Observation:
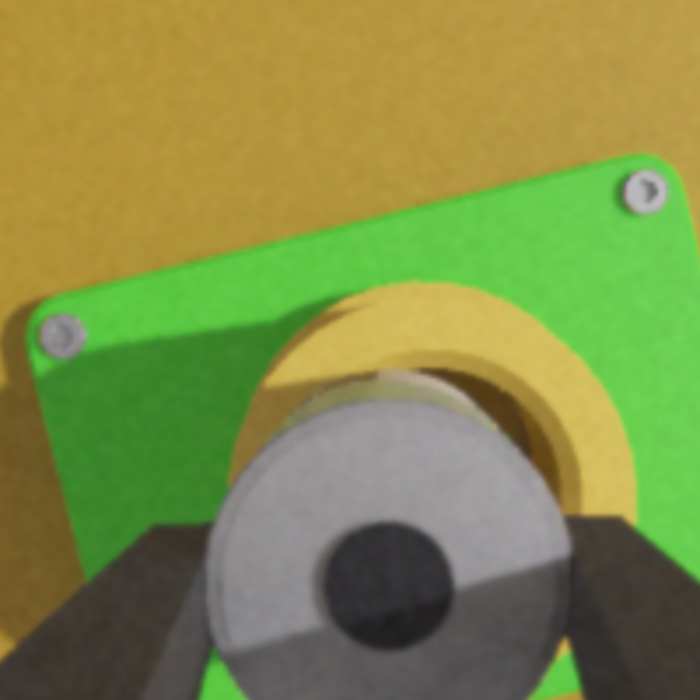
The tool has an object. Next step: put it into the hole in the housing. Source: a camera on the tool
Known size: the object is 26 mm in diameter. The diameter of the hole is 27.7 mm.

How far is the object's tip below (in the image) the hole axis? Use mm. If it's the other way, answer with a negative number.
-0.9
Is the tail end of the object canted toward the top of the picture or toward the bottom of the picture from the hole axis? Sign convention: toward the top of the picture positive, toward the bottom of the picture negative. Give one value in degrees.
0
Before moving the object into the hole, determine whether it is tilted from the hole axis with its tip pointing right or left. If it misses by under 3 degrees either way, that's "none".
none
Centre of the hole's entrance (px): (432, 500)
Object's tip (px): (387, 495)
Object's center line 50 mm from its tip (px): (389, 584)
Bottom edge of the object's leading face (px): (387, 621)
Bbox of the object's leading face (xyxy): [261, 370, 513, 620]
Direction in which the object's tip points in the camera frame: [-0.03, -0.03, 1.00]
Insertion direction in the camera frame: [-0.03, -0.03, 1.00]
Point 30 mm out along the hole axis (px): (443, 545)
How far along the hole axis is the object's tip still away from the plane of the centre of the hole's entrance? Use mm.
Unclear when looking along the axis: probably 0 to 14 mm. A side view would settle it.
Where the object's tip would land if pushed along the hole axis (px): (387, 492)
